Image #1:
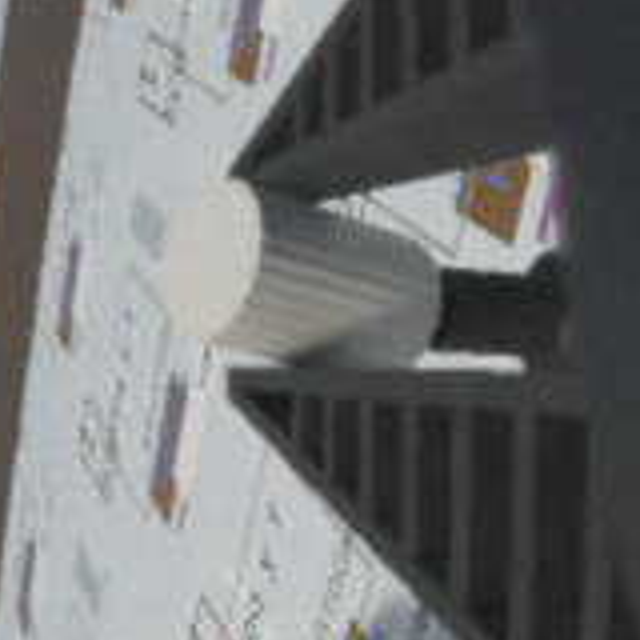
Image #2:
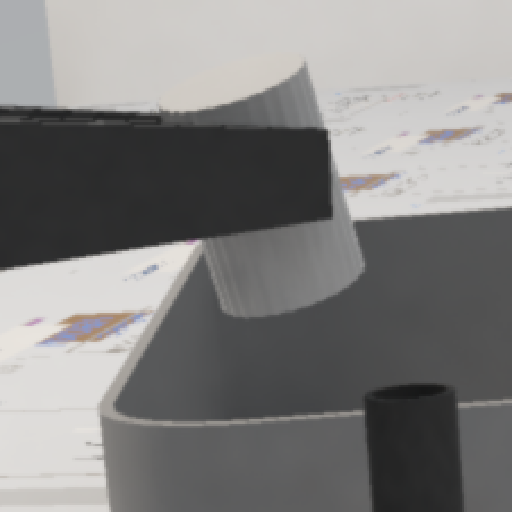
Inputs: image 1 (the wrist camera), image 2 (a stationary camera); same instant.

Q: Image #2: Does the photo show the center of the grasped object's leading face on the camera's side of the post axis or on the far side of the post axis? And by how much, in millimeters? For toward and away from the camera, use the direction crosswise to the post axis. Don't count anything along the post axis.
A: 0.3 mm to the camera's side

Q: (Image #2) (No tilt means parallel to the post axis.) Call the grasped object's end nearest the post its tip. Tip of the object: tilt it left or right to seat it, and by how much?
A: Left by 11°

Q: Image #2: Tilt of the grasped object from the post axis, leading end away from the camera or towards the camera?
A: Away

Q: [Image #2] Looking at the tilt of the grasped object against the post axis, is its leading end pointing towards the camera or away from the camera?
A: Away

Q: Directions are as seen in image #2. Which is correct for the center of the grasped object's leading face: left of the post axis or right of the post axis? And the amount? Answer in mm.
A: 13.0 mm left
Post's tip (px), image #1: (434, 309)
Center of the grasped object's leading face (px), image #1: (387, 309)
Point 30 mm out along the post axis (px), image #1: (220, 294)
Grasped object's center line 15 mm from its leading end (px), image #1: (287, 281)
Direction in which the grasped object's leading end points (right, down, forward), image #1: [0.81, 0.20, 0.54]
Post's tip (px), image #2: (409, 391)
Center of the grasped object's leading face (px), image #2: (292, 285)
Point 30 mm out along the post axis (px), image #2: (390, 139)
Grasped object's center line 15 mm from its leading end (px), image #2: (257, 167)
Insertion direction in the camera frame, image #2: [0.09, 0.94, 0.33]
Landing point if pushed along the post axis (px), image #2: (303, 401)
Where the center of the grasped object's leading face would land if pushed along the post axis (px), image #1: (488, 316)

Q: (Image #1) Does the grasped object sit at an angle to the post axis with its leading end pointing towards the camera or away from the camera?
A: Away
